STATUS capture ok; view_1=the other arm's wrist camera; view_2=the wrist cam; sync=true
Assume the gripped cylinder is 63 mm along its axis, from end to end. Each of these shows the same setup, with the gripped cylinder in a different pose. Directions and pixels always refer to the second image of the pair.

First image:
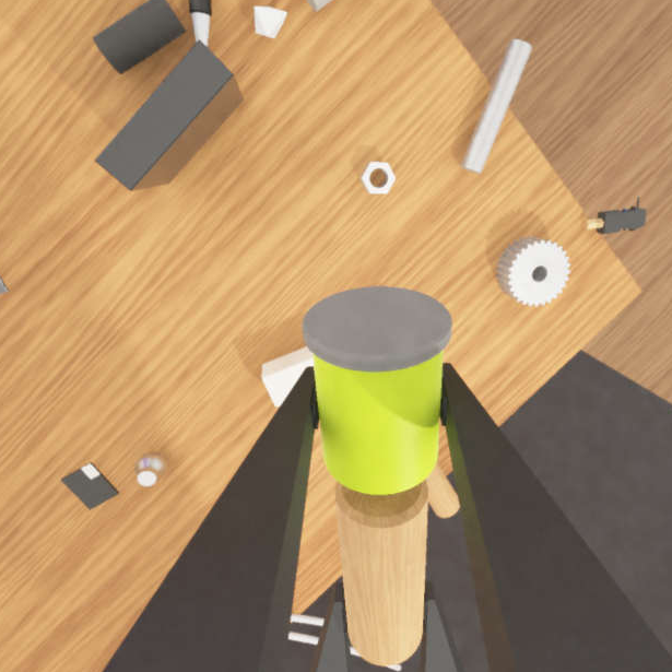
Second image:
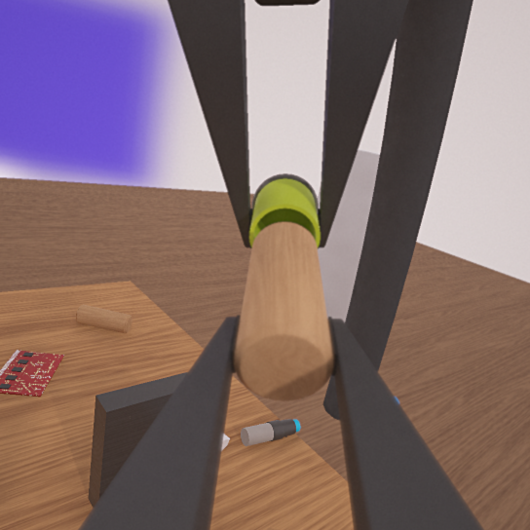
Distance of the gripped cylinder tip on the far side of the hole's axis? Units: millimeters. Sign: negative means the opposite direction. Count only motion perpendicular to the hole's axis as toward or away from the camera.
0.0
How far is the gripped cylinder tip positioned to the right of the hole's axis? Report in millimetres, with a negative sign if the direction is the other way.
0.0
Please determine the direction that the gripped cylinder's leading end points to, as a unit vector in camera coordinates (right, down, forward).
[0.06, -0.49, 0.87]
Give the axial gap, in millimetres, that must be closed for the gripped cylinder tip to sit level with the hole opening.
11.4 mm

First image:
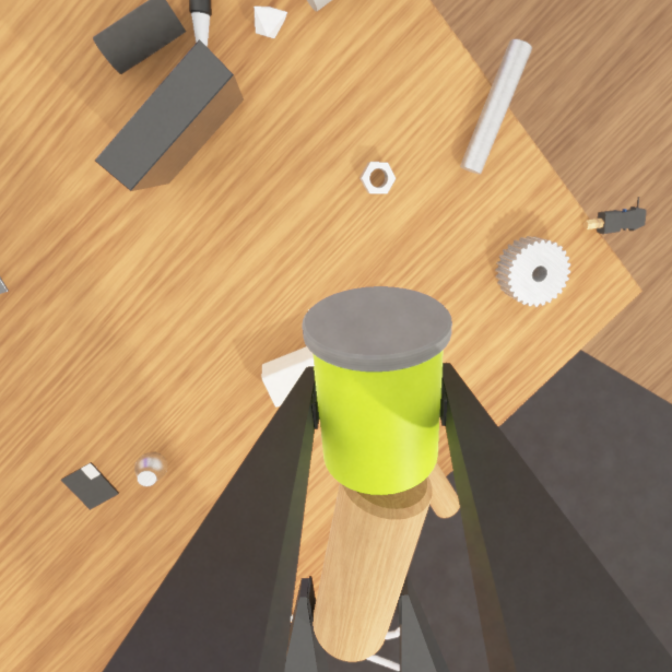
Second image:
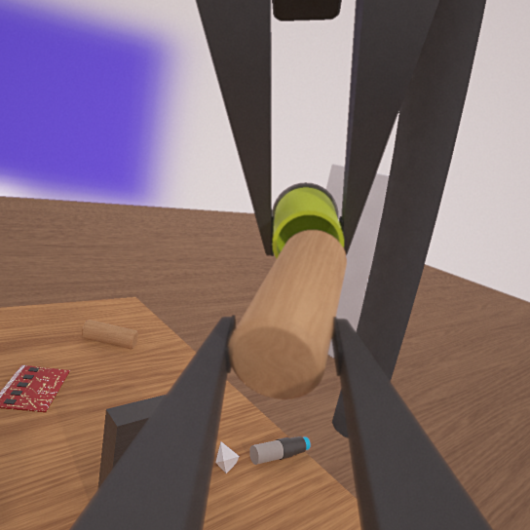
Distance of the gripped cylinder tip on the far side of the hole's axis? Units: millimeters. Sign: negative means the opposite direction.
+1.7
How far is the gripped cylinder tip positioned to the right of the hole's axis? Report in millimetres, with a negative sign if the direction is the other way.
+1.6
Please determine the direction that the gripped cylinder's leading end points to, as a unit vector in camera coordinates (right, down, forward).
[0.26, -0.42, 0.87]
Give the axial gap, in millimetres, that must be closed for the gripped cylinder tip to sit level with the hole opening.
10.4 mm

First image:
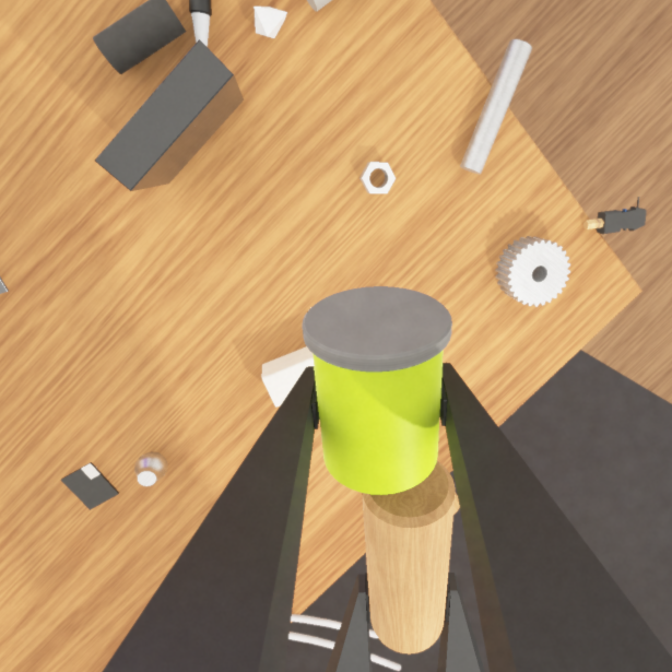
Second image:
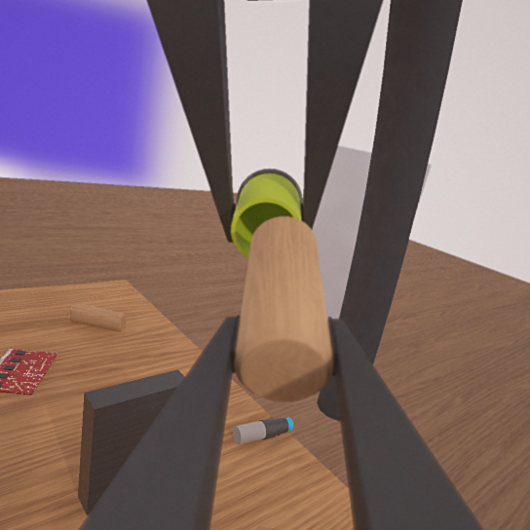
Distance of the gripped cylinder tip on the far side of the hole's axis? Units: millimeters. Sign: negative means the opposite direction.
-0.3
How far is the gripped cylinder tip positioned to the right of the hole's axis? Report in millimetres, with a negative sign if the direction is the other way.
+6.6
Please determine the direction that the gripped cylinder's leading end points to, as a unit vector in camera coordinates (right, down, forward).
[0.05, -0.54, 0.84]
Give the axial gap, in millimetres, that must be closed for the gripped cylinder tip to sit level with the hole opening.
11.1 mm

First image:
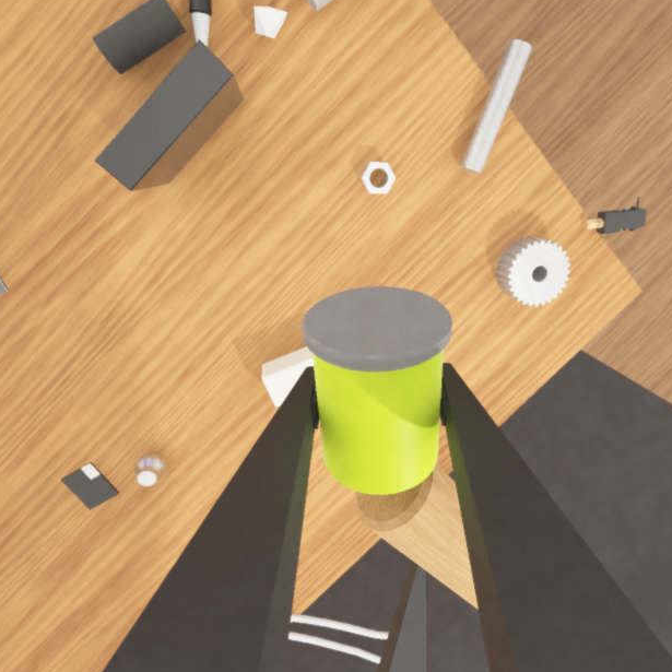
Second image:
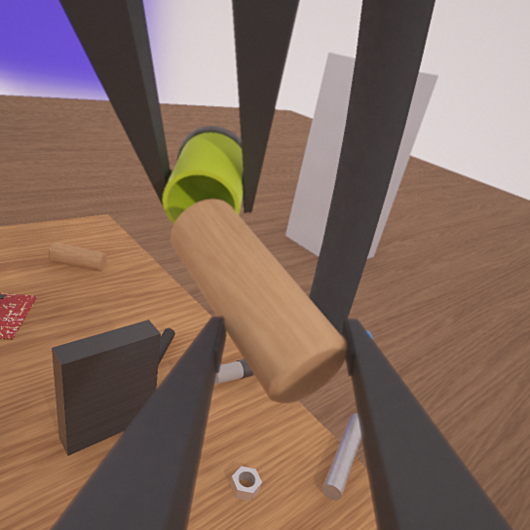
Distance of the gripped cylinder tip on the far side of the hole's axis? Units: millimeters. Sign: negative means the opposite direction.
+0.2
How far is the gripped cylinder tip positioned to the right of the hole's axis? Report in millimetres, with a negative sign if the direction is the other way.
+2.1
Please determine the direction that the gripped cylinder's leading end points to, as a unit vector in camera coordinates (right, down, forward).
[-0.50, -0.65, 0.58]
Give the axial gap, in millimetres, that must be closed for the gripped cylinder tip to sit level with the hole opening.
11.8 mm

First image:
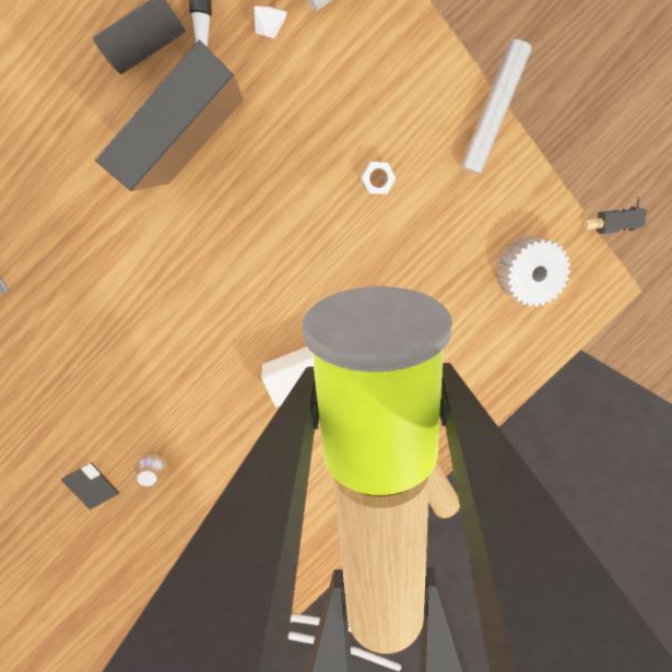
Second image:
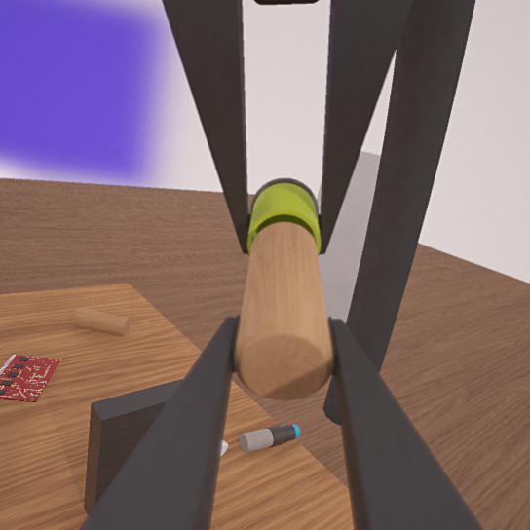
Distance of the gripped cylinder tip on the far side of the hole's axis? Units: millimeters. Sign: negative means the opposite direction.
+0.1
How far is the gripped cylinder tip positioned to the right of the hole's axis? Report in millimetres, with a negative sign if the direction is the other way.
+0.1
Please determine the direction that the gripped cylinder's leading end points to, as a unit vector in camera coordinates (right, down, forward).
[0.06, -0.49, 0.87]
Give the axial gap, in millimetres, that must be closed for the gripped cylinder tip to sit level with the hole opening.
4.8 mm
